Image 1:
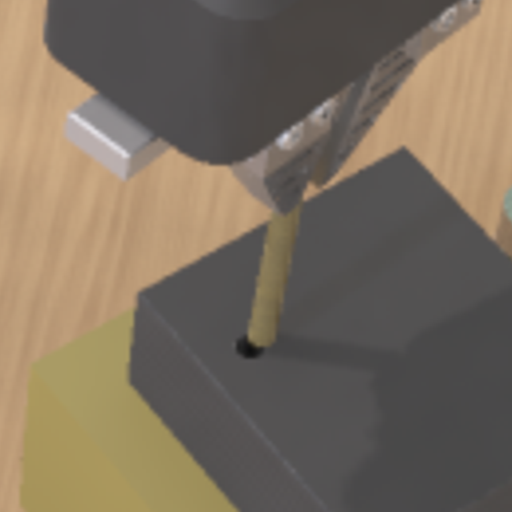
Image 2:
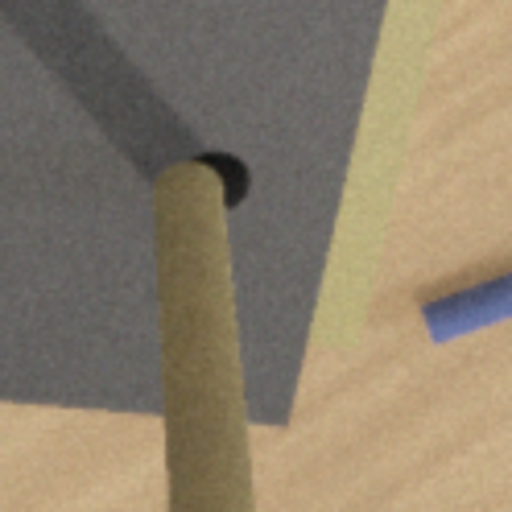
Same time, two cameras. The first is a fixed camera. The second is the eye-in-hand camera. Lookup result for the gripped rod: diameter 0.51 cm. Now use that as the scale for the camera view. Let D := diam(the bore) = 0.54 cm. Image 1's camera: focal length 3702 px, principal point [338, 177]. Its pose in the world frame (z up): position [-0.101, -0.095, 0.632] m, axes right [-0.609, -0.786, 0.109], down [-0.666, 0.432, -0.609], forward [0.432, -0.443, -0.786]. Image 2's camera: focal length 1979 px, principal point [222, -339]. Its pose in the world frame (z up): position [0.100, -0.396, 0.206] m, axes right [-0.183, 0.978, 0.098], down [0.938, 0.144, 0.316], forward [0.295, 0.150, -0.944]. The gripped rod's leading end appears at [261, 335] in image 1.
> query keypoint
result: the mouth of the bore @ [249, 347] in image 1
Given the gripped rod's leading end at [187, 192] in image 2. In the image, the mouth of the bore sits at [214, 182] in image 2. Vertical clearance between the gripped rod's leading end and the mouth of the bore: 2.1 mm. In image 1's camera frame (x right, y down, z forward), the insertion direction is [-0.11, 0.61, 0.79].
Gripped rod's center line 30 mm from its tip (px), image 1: [281, 234]
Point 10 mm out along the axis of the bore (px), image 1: [254, 315]
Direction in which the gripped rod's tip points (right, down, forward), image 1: [-0.13, 0.63, 0.77]
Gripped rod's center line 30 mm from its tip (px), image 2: [210, 483]
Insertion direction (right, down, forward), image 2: [-0.10, -0.32, 0.94]
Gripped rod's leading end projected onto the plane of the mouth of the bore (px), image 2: [185, 176]
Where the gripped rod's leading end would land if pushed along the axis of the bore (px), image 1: [260, 342]

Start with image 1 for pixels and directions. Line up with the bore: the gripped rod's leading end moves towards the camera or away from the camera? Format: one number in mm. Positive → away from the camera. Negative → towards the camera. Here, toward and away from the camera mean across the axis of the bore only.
-1.4

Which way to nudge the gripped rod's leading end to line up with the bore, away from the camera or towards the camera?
Towards

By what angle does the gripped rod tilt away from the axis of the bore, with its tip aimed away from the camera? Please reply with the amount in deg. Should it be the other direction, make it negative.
-1.8

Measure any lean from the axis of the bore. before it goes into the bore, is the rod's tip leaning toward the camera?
yes

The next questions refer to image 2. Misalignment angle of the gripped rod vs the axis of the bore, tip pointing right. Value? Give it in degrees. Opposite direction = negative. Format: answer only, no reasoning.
2.1

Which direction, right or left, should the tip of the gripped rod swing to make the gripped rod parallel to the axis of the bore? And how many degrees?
Left, 2.1°
